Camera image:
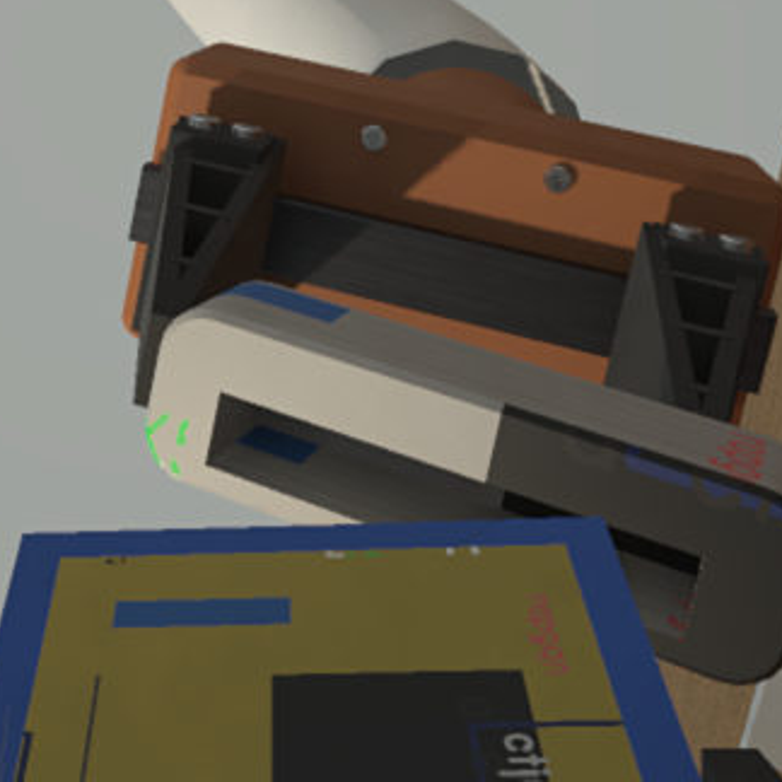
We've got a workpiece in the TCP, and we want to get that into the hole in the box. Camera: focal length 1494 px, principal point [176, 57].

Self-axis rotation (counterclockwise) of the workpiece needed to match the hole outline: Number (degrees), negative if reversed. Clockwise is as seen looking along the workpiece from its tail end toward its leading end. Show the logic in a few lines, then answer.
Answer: Across its leading end, its midline runs from [33, 566] to [594, 552]
Matched to the hole, that would run from [34, 514] to [586, 604]
So it's rolled about 13° counterclockwise
Answer: -13
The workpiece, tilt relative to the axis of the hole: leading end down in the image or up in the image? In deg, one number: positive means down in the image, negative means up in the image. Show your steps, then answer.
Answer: Leading end at [310, 559]
20 mm back along its center line: [317, 697]
If it were straight, that would be at [238, 638]
The difference has a component of 53.2 px down in the image
At about 11.02 px/mm, that's 53.2 / 11.02 = 4.8 mm
Its tail end leans asin(4.8 / 20) = 14° that way, so its leading end points up in the image
Answer: -14
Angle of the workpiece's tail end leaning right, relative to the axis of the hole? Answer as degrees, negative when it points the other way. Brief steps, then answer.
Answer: Leading end at [310, 559]
20 mm back along its center line: [317, 697]
If it were straight, that would be at [238, 638]
The difference has a component of 73.7 px right
At about 10.81 px/mm, that's 73.7 / 10.81 = 6.8 mm
Its tail end leans asin(6.8 / 20) = 20° that way, so its leading end points left
Answer: 20
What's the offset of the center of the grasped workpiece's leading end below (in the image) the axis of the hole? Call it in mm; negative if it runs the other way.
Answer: -3.7
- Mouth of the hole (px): [437, 508]
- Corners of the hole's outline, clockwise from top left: [220, 391], [703, 557], [682, 640], [204, 465]
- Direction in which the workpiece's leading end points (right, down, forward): [0.05, -0.29, 0.96]
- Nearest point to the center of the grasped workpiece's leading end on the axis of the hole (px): [364, 604]
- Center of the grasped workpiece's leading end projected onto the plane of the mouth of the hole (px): [390, 471]
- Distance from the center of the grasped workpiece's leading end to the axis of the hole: 6.8 mm
